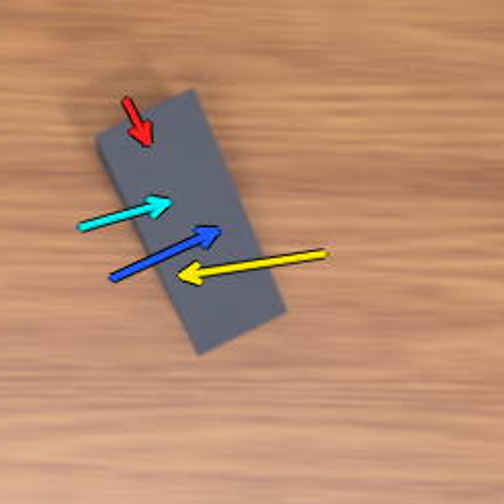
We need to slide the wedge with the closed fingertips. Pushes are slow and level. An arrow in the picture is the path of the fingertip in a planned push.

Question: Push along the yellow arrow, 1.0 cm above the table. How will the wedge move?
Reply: It slides, and turns clockwise by about 40° (seen from above).

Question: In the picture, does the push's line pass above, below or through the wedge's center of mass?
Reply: Below it

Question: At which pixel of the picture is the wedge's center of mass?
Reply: [178, 198]

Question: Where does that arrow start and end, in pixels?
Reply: From [323, 253] to [182, 275]
